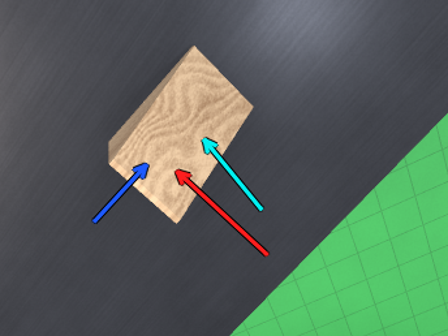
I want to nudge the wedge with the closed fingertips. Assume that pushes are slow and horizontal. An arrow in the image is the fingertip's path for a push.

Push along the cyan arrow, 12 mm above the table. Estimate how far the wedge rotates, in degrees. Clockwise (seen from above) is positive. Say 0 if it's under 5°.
-27
